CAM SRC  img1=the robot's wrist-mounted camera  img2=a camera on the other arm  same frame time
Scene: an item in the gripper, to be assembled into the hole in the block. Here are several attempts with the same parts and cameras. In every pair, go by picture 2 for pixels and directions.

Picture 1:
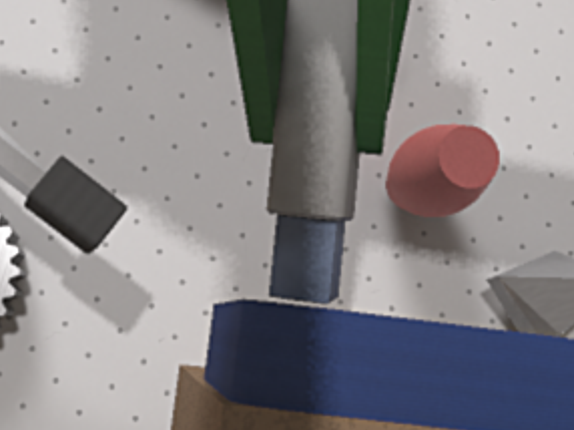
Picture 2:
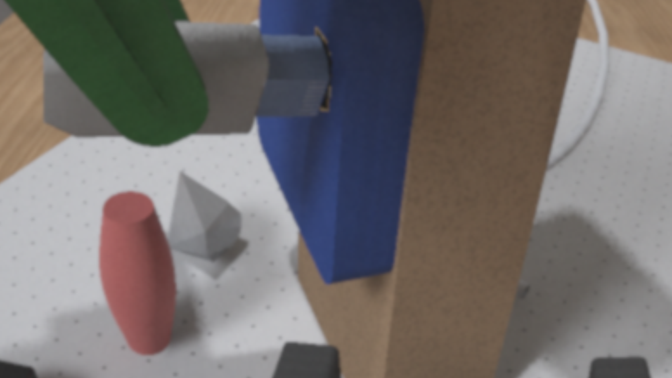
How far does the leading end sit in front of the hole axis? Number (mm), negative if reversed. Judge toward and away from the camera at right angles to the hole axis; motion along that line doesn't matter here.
2.0
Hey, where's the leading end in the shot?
[317, 80]
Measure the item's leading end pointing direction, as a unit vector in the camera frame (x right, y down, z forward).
[0.83, 0.00, 0.56]

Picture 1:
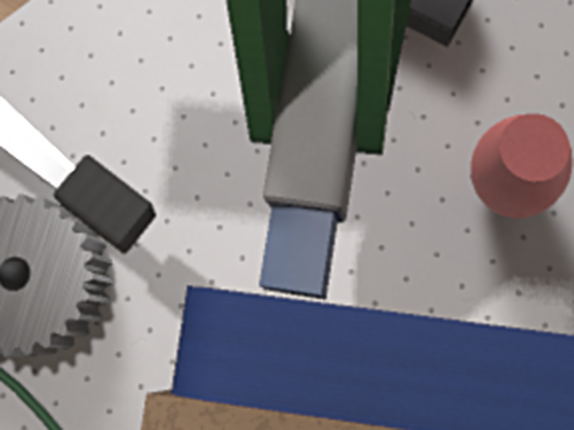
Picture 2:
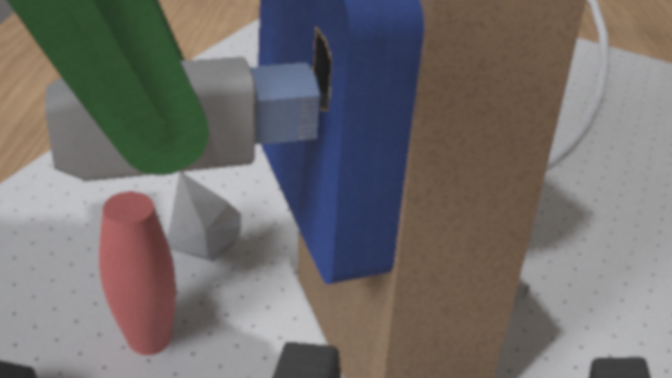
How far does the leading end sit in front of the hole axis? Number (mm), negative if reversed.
-2.8
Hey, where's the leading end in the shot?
[312, 105]
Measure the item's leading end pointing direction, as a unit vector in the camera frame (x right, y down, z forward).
[0.88, -0.07, 0.46]

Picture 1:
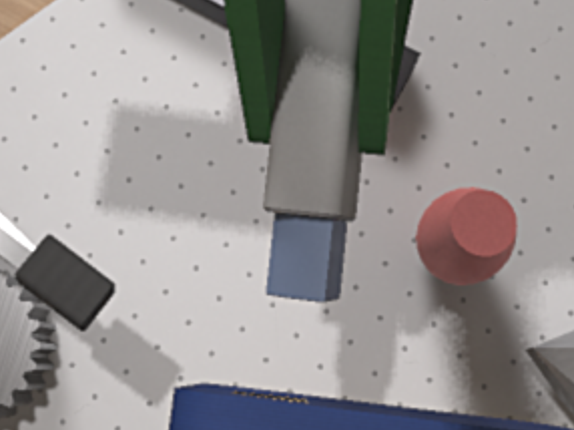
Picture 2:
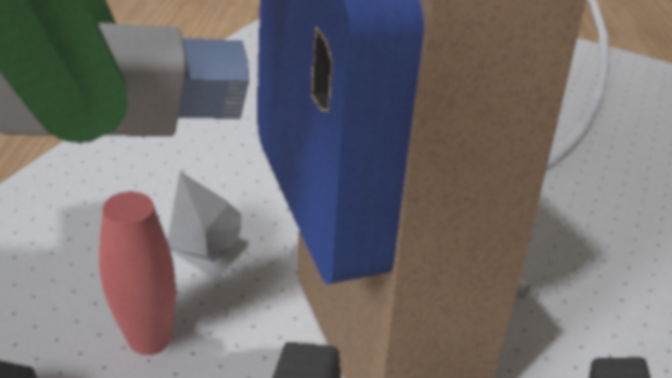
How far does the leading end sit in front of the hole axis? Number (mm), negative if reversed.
-4.0
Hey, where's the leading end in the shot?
[241, 83]
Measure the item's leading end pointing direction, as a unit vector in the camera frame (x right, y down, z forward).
[0.84, 0.02, 0.54]

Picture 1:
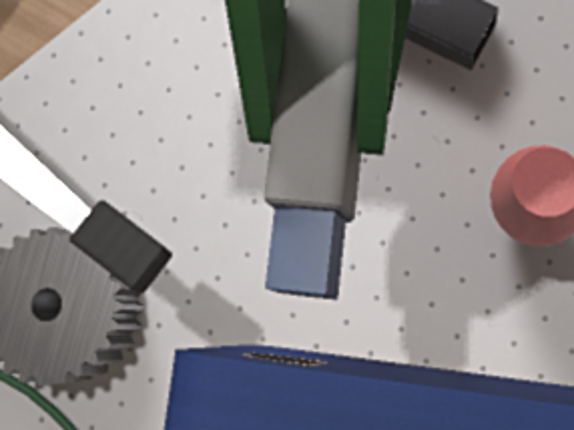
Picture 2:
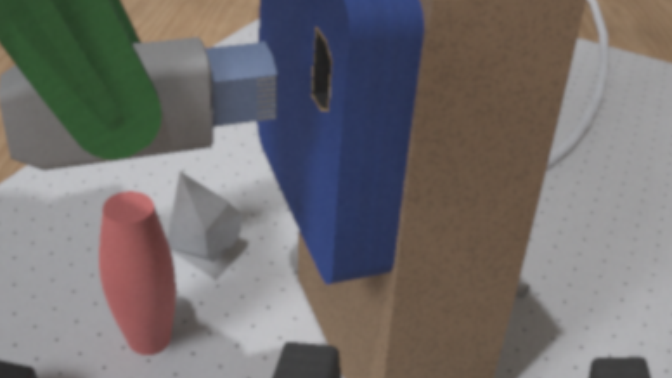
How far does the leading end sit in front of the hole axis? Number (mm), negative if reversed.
-2.0
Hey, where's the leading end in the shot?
[271, 84]
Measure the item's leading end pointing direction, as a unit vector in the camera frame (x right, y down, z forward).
[0.87, -0.11, 0.48]

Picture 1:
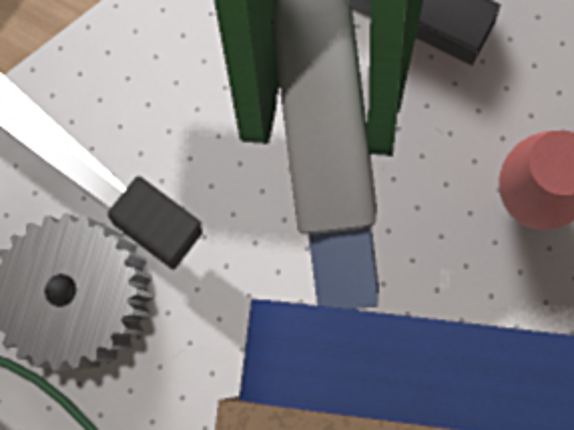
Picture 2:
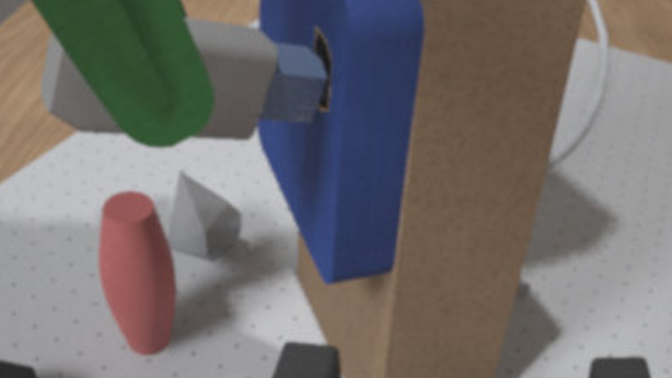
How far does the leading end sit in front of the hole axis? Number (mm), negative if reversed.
-1.9
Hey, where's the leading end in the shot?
[308, 89]
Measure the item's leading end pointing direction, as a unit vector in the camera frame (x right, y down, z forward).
[0.67, 0.08, 0.74]
